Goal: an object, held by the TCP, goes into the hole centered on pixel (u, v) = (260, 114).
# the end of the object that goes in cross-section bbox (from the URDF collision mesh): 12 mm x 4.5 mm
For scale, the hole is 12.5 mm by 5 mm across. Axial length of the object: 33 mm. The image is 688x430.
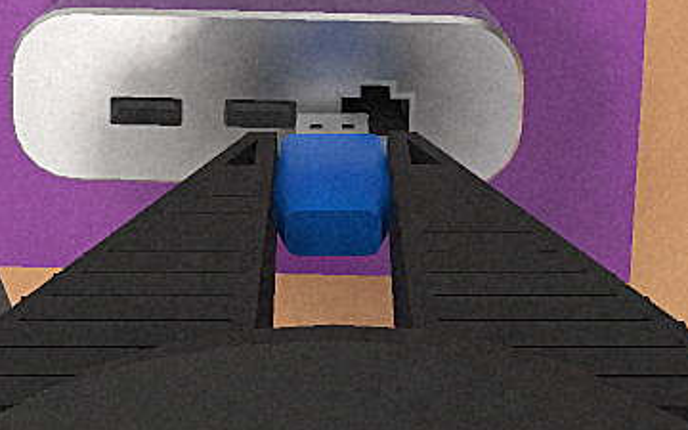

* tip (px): [332, 125]
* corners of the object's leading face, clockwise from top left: [296, 112], [367, 112], [367, 138], [297, 138]
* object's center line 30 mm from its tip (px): [332, 219]
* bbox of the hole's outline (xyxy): [223, 99, 296, 128]
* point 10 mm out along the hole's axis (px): [255, 139]
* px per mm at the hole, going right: 5.8
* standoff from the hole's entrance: 2.1 mm
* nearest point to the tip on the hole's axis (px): [259, 119]
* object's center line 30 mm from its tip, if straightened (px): [332, 219]
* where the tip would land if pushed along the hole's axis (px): [332, 120]
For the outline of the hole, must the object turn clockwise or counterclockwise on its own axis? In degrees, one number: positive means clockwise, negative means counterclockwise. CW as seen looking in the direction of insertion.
1.6
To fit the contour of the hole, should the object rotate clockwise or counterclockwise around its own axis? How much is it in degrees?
clockwise, 1.6°
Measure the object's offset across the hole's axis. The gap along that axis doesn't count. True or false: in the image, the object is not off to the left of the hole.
True
